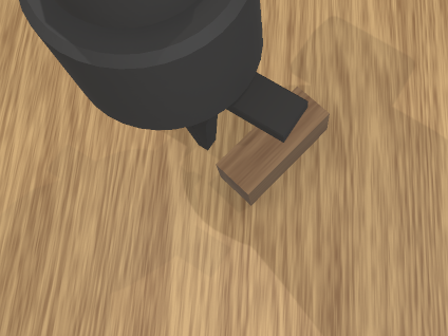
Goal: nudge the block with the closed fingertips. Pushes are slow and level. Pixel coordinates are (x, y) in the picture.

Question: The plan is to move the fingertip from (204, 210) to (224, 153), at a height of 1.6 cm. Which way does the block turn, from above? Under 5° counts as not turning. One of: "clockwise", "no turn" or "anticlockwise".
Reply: clockwise
